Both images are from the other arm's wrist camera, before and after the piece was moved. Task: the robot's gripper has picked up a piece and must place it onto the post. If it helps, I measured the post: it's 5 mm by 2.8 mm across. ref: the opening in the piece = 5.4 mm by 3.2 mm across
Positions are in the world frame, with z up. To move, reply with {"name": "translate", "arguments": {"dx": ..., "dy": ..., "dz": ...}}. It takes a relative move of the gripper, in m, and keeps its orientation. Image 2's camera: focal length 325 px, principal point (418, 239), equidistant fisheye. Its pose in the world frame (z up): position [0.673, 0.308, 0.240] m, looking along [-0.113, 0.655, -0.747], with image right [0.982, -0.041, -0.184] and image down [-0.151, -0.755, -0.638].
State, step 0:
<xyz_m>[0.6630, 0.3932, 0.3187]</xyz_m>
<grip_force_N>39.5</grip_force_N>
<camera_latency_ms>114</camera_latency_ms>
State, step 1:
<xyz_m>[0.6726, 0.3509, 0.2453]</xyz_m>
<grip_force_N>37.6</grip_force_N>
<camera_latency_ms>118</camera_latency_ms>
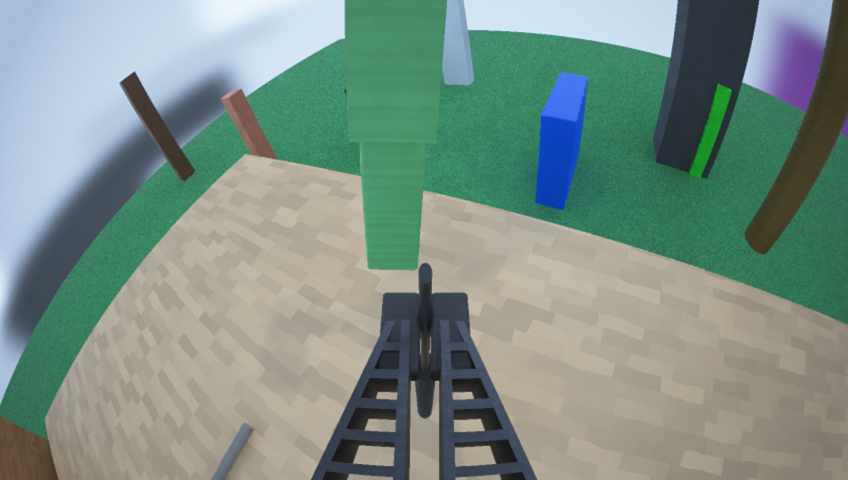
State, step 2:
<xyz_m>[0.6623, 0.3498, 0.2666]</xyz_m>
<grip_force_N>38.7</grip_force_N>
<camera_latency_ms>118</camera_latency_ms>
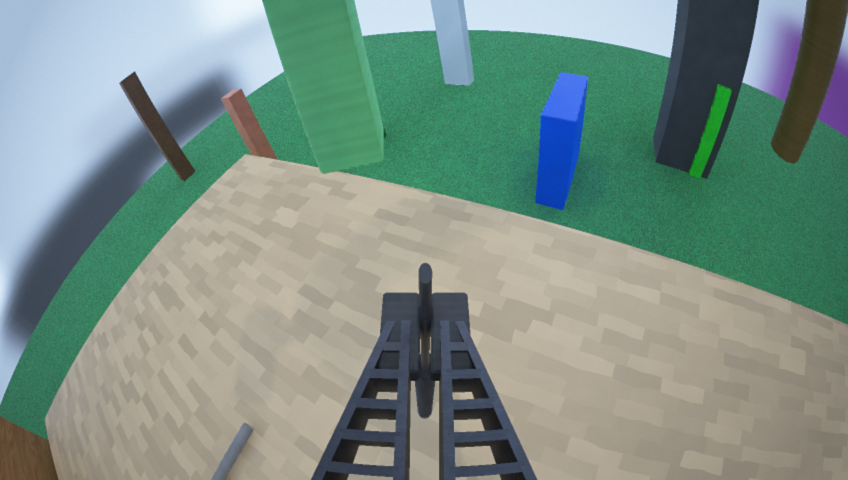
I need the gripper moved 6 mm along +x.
{"name": "translate", "arguments": {"dx": 0.0060, "dy": 0.0000, "dz": 0.0000}}
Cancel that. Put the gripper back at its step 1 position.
{"name": "translate", "arguments": {"dx": 0.0103, "dy": 0.0011, "dz": -0.0213}}
